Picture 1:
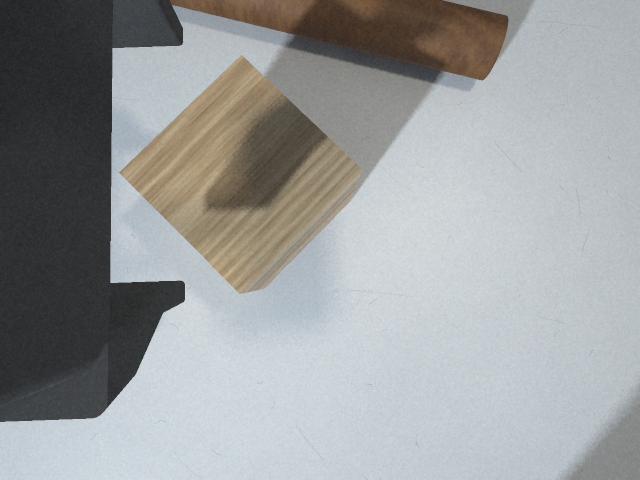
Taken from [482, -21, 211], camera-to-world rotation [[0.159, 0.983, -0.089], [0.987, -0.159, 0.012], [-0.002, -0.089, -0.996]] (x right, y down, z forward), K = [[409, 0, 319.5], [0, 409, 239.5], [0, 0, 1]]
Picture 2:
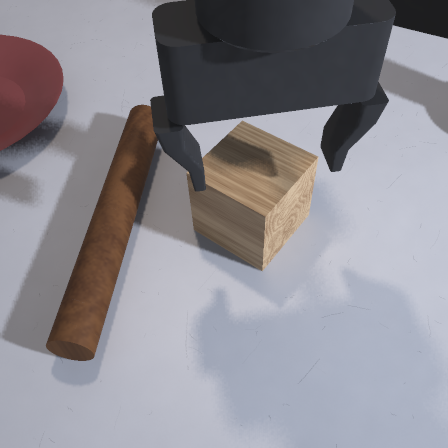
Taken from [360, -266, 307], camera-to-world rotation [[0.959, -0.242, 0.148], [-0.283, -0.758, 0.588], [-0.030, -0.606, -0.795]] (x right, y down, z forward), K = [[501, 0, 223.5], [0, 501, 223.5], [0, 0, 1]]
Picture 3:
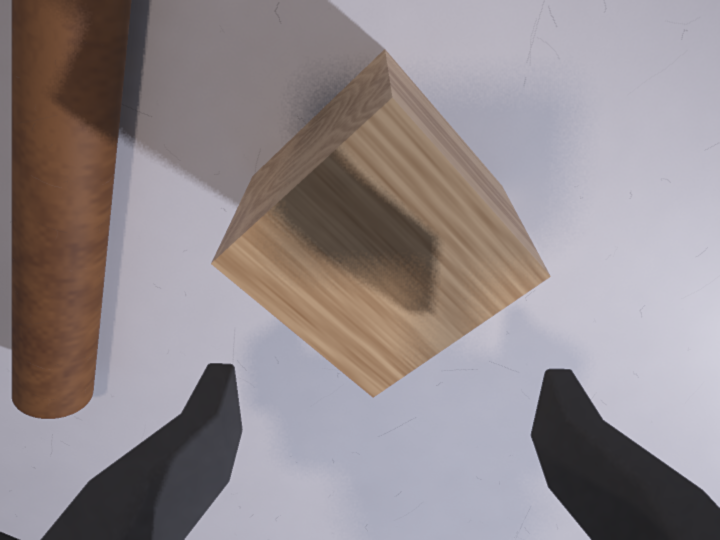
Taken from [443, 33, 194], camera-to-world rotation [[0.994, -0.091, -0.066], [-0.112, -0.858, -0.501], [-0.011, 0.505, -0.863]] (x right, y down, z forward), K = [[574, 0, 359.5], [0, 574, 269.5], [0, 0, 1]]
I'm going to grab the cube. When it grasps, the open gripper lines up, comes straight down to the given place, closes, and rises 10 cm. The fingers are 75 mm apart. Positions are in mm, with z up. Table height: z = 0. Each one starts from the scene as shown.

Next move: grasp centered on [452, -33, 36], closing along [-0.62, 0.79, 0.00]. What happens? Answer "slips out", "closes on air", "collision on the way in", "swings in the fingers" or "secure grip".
secure grip

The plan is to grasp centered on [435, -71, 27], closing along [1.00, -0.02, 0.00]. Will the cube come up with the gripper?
No.

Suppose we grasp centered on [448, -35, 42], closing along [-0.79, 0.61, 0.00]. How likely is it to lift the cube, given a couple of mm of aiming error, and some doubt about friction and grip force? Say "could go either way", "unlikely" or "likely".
could go either way

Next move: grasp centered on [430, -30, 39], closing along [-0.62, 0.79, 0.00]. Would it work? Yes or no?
No
